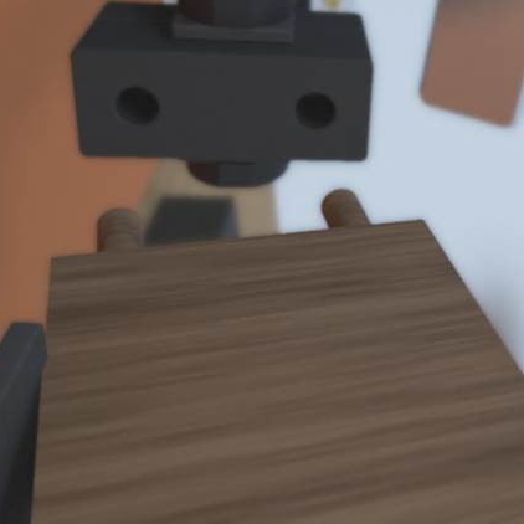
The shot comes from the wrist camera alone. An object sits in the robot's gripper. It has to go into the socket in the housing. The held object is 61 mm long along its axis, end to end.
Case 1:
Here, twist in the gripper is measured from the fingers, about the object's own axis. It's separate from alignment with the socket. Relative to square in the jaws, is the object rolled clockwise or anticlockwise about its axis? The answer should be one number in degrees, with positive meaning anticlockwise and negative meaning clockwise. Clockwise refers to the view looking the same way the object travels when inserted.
0
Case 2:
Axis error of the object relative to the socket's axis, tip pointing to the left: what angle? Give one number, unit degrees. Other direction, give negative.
12
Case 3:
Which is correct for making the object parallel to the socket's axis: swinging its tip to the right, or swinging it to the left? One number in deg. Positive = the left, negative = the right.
-12
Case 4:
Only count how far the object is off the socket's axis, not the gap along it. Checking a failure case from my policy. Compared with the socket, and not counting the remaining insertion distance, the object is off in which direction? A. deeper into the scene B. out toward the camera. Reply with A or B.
A
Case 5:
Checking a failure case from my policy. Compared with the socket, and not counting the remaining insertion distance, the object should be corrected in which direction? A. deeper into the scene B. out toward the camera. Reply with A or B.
B
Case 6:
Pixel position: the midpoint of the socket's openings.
[227, 109]
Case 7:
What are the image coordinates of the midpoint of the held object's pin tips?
[233, 212]
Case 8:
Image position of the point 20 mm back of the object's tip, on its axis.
[262, 314]
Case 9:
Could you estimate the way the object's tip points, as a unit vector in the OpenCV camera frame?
[-0.35, -0.44, 0.83]
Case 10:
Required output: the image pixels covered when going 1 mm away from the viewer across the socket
6.2
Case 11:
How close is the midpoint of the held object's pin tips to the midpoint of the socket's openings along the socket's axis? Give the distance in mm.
27.7 mm
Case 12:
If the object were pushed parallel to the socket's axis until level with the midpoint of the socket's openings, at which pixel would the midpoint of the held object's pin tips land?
[246, 117]
